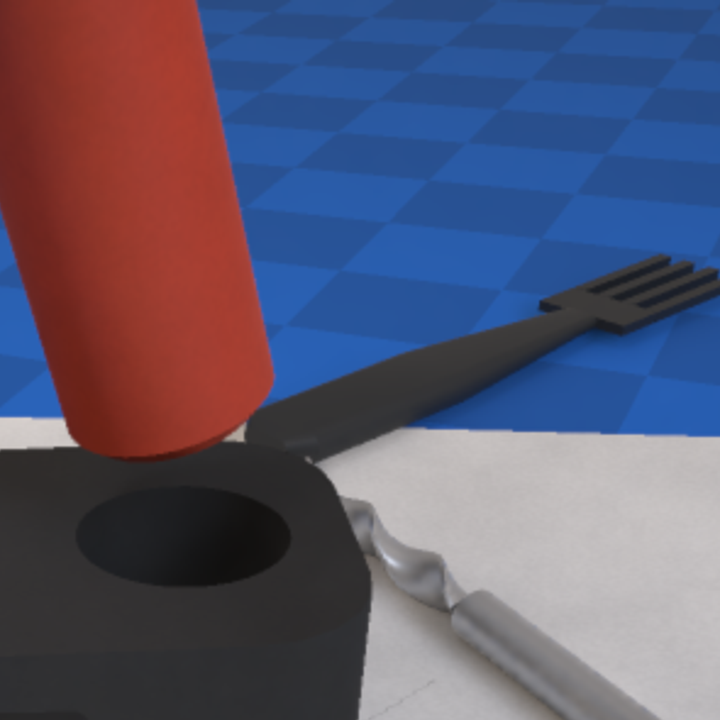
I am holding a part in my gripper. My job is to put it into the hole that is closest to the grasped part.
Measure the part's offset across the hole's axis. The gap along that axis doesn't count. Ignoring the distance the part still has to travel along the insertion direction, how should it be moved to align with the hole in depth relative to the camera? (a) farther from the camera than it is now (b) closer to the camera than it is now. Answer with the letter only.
b

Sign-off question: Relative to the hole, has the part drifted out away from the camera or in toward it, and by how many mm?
Out away from the camera, 4.9 mm

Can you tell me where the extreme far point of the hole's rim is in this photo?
(183, 486)

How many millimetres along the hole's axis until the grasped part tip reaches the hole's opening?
10.5 mm

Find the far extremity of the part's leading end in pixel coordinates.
(172, 374)

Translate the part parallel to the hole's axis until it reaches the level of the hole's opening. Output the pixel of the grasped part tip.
(170, 511)

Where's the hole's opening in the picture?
(182, 534)

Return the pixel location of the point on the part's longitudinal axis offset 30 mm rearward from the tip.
(96, 118)

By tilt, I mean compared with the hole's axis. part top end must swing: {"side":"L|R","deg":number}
{"side":"R","deg":14.1}

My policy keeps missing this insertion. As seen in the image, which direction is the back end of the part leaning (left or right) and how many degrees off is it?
Left, 14.1 degrees

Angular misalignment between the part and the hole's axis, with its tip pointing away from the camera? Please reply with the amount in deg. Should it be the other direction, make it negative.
6.0

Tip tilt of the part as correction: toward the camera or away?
As correction, the tip should be tilted 6.0° toward the camera.

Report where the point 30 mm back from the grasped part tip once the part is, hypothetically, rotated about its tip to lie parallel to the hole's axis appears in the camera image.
(182, 94)

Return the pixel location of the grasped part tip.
(172, 414)
